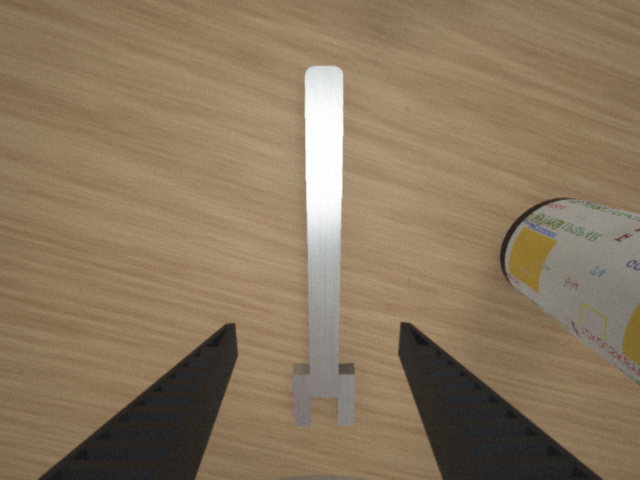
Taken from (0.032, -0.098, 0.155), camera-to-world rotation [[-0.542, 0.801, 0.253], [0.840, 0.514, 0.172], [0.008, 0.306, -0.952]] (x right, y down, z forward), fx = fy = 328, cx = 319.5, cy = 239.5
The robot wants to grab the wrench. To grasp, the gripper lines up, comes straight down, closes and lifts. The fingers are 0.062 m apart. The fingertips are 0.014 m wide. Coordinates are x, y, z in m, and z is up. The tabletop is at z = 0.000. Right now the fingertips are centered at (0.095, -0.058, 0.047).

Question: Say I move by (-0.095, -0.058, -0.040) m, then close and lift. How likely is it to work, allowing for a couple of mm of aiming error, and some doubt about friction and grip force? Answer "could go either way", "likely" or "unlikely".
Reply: unlikely
